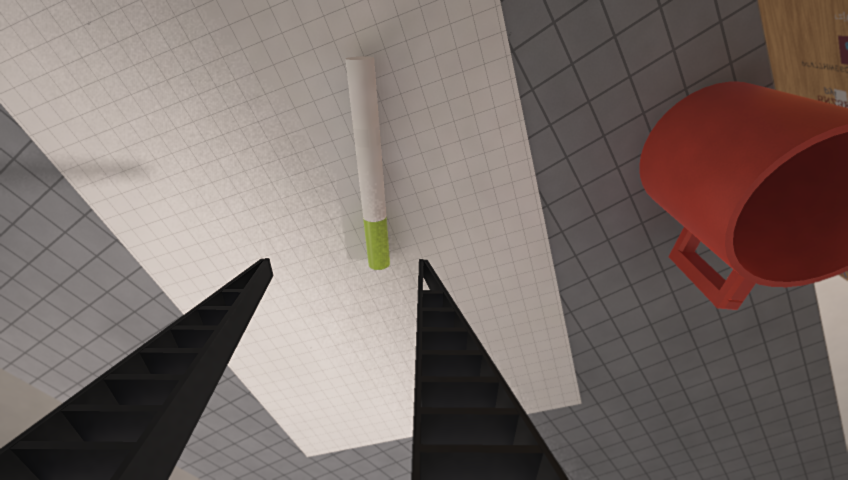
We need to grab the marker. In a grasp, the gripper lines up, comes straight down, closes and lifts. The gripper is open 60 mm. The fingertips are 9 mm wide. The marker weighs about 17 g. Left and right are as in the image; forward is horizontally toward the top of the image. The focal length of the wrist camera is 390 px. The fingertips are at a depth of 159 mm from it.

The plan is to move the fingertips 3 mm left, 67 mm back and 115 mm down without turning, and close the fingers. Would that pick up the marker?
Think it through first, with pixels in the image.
Open fingertips: (338, 250) and (418, 251)
Their height above the table: 3 mm
Way in: clear.
The fingers overlap it by 14 mm from their tips.
Width at the pads: 15 mm
Once gripped, the pads press on it head-on.
Weight: about 17 g
Center of mass: (371, 176), 62 mm horizontally from the middle of where it's gripped
The pads can hold that.
Answer: Yes

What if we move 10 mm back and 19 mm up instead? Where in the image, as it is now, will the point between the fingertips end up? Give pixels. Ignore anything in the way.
(338, 316)

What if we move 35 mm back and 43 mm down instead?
(366, 274)

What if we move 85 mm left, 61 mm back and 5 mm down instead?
(191, 360)

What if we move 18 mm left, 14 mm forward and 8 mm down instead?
(299, 228)
